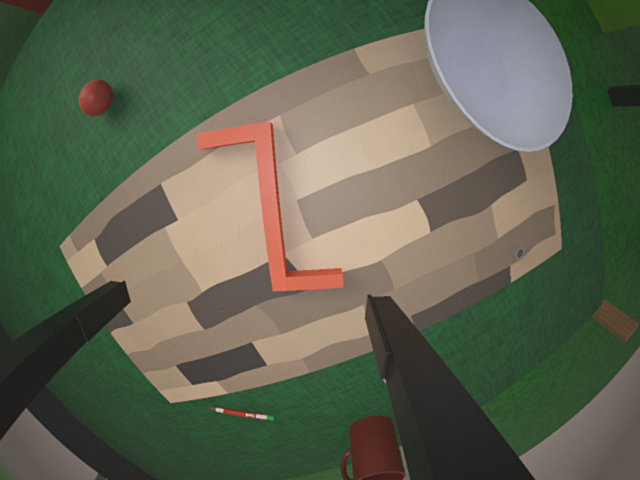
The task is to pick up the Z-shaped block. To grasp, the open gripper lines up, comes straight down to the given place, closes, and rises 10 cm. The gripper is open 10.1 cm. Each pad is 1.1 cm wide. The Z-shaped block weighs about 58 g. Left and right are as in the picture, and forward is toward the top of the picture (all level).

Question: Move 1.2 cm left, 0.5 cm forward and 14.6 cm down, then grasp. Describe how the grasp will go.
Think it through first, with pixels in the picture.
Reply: Open fingertips: (215, 212) and (325, 213)
Their height above the table: 2.5 cm
Way in: clear.
Between the pads: nothing. They close 1.0 cm short of it.
Answer: The fingers miss it, and close on air.
